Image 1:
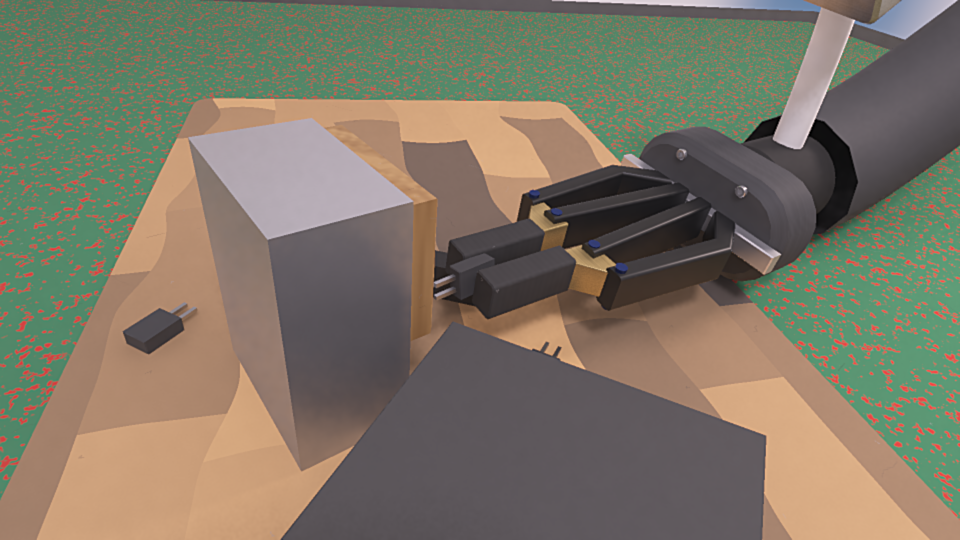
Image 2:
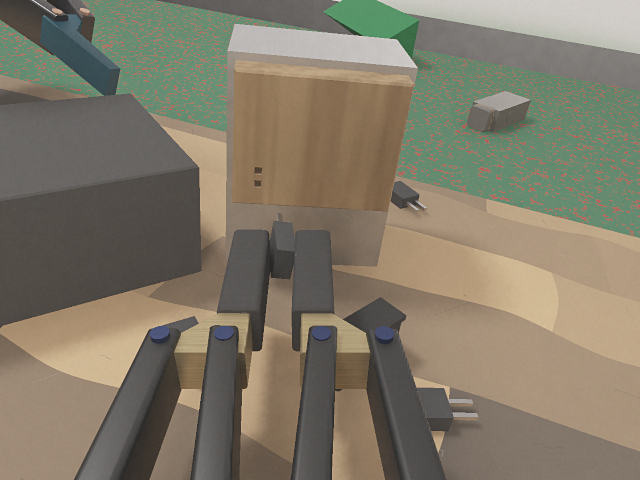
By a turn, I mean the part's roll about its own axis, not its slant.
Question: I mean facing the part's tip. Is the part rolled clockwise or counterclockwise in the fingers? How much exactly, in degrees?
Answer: Counterclockwise, 12°
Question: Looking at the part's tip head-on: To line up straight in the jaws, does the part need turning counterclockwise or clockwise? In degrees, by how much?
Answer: Clockwise, 12°
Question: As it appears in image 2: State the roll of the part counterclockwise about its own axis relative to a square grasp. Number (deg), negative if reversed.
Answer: -12
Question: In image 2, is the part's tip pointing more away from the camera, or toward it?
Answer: Away
